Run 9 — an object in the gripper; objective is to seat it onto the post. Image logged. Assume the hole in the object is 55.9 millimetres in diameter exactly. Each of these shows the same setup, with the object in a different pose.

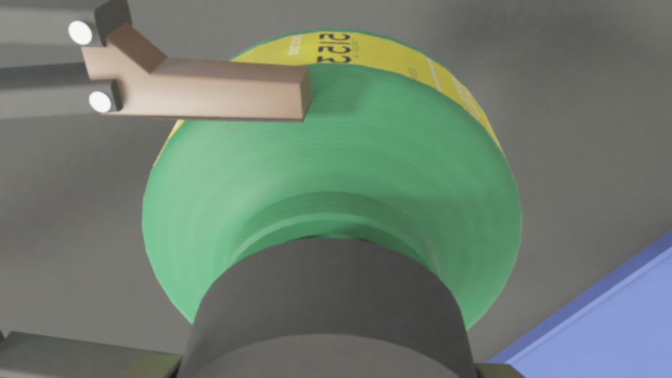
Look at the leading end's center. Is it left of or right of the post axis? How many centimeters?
0.00 cm
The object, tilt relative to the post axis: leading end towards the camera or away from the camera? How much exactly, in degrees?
0°
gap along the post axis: 1.15 cm

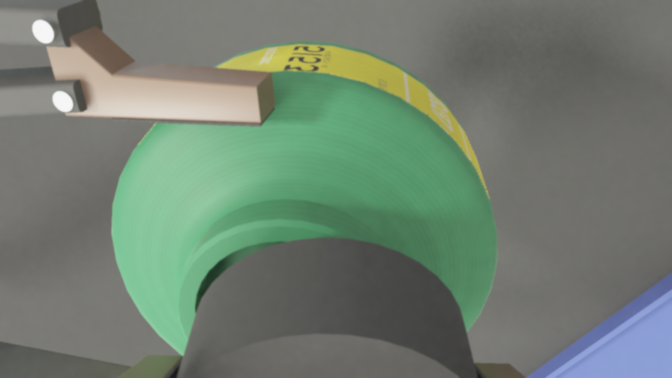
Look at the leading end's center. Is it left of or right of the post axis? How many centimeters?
right, 0.98 cm
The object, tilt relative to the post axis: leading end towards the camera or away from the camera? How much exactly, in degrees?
towards, 3°
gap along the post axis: 0.58 cm

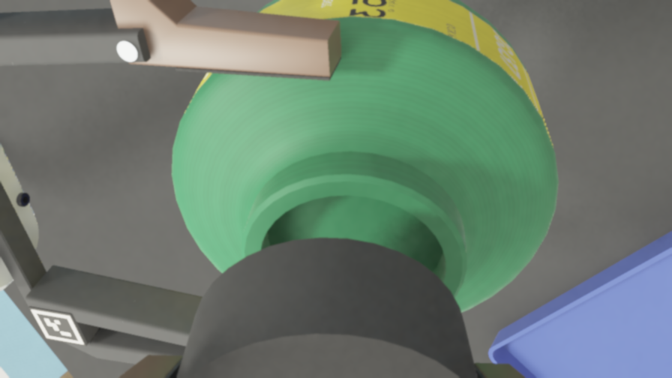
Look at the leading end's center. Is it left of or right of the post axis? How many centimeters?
left, 0.30 cm
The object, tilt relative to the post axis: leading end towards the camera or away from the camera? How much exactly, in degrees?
away, 6°
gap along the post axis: 1.75 cm

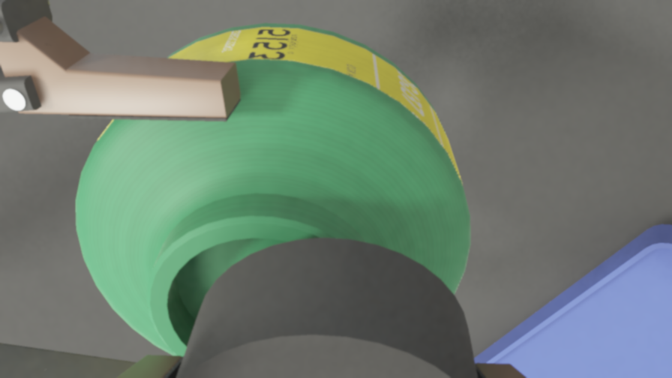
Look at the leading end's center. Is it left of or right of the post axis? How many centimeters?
right, 1.59 cm
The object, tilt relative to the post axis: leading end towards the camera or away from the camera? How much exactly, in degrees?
towards, 1°
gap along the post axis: 0.61 cm

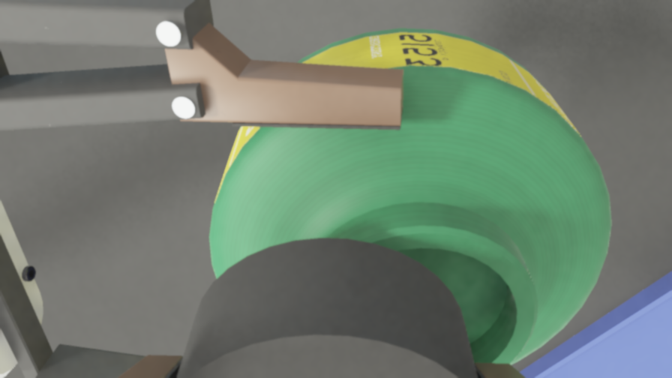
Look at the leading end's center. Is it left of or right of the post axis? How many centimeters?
left, 2.01 cm
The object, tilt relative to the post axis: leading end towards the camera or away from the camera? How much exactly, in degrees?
0°
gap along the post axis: 0.37 cm
